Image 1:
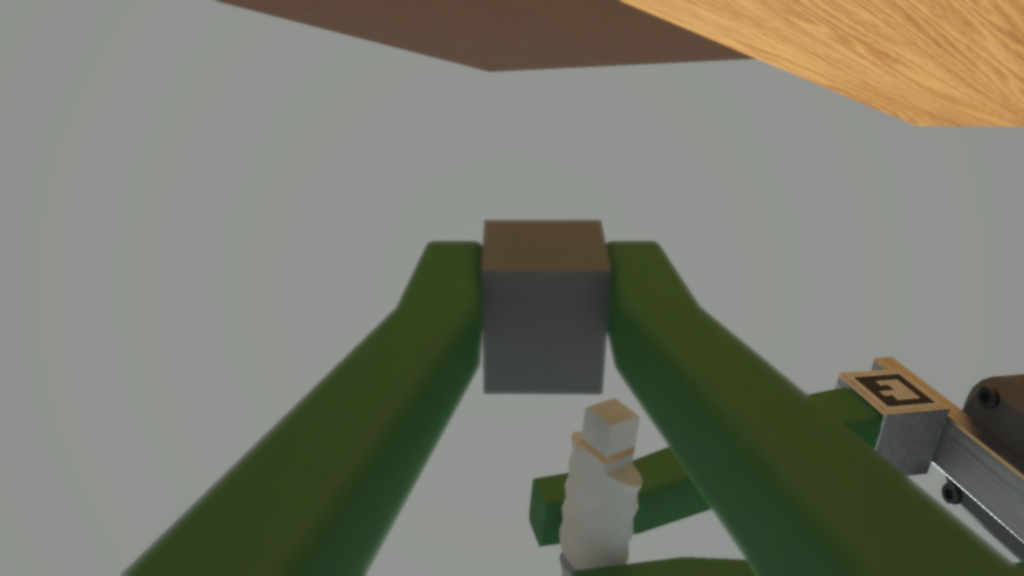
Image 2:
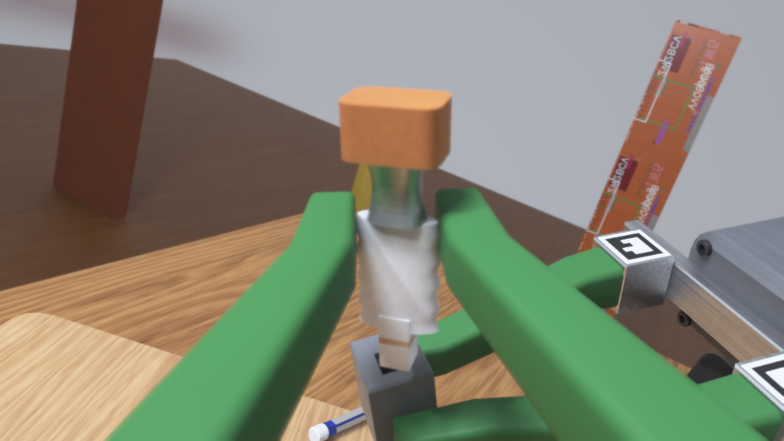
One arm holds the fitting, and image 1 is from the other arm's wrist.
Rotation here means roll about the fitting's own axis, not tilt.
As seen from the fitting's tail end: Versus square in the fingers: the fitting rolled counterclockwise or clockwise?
Clockwise
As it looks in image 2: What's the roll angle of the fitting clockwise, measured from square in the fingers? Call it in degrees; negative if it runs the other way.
20
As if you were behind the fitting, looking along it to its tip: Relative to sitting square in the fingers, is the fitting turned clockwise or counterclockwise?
Clockwise
